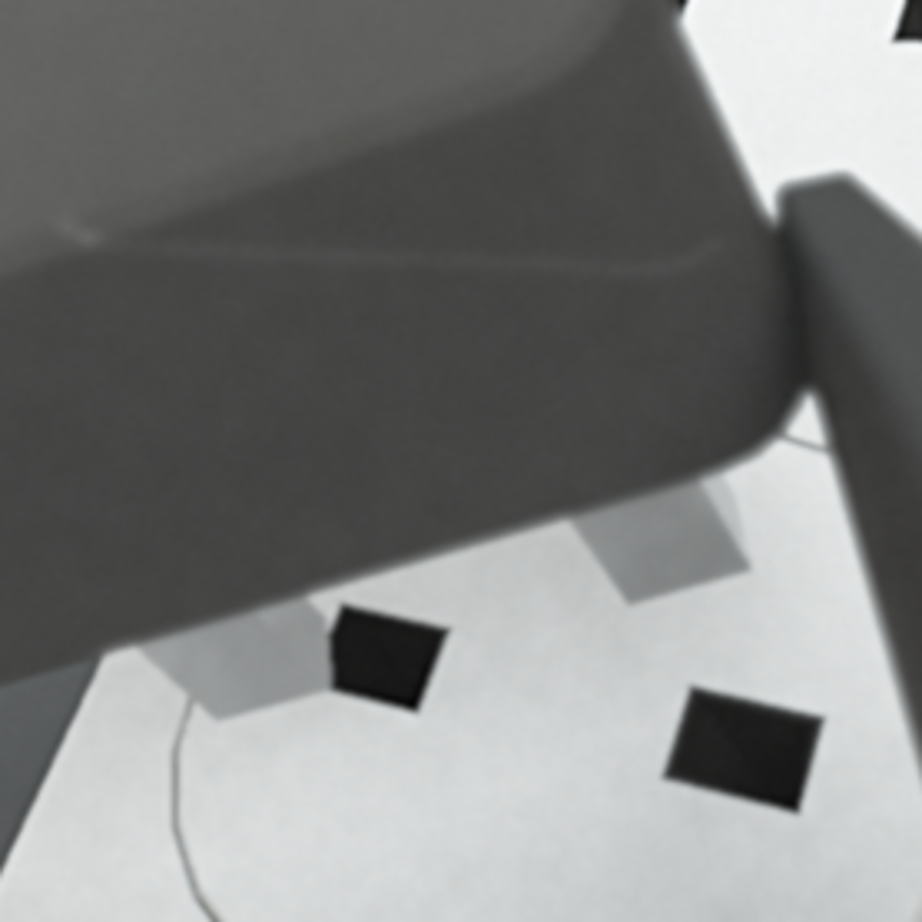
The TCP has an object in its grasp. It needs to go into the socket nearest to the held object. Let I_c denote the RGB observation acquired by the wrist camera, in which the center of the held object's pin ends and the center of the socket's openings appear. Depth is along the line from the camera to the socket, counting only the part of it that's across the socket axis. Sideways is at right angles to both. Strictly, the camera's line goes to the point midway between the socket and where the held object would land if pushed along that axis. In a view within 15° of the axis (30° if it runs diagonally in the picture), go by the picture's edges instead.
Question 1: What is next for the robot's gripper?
Roll the object 29 deg clockwise, as seen from its back end. Then guide it straight in.

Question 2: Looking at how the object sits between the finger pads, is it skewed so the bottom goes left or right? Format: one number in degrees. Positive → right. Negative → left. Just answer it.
11

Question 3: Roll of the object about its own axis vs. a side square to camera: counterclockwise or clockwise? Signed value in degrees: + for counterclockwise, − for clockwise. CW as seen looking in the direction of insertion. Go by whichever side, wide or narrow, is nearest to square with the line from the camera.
-29
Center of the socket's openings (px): (551, 700)
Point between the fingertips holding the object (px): (279, 366)
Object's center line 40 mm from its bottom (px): (84, 136)
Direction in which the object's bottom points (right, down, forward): [0.38, 0.63, 0.67]
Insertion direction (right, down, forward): [0.38, 0.63, 0.67]
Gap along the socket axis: 11.2 mm
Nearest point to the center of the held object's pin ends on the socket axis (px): (476, 607)
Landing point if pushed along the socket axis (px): (551, 708)
